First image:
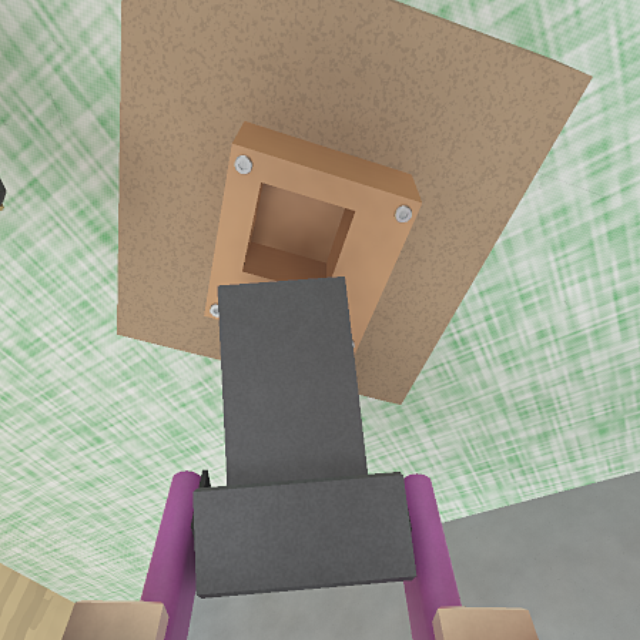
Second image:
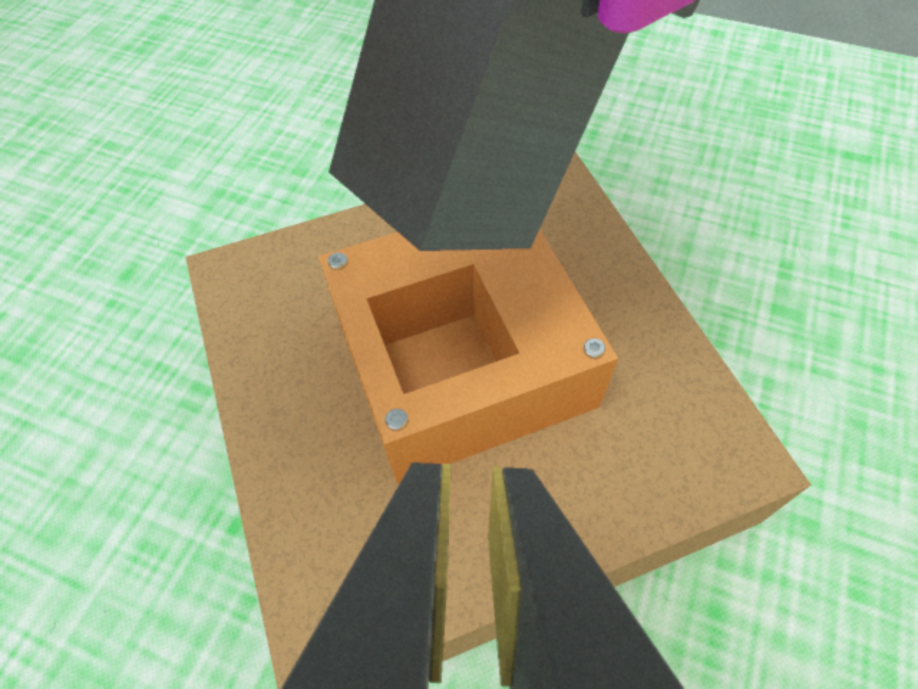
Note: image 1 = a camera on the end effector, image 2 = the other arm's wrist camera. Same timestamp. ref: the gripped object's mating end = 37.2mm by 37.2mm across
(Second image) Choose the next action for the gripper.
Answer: Tilt the gripped object's tail end 23° to the left and 26° nearer to the camera, pivoting on its tip. Roll it 15° clockwise, as seen from its tail end. Shift the gripped object 1.7 mm further from the camera. Then slide it straight in.
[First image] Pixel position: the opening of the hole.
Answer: [295, 242]
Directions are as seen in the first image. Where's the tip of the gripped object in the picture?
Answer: [282, 309]
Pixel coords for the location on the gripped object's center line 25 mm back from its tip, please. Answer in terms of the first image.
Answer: [288, 382]
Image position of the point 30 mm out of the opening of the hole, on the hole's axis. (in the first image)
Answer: [291, 277]
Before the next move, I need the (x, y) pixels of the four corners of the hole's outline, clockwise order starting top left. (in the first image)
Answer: [260, 182], [355, 211], [325, 294], [242, 271]
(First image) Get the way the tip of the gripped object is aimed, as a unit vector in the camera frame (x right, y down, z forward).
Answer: [-0.08, -0.97, 0.23]
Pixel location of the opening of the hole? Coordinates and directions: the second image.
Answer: [440, 325]
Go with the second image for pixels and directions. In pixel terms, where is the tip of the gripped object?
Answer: [431, 211]
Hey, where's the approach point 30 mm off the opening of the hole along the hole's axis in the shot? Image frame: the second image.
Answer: [435, 265]
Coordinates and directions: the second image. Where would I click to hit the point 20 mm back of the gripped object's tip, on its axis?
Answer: [460, 132]
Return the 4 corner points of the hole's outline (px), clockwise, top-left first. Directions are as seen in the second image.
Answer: [366, 298], [473, 263], [519, 353], [403, 394]
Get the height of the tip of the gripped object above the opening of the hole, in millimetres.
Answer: 53.2
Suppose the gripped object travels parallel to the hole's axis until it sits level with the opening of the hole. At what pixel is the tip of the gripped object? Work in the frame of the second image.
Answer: [441, 329]
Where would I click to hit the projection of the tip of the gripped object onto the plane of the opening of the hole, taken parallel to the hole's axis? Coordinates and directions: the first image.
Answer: [292, 240]
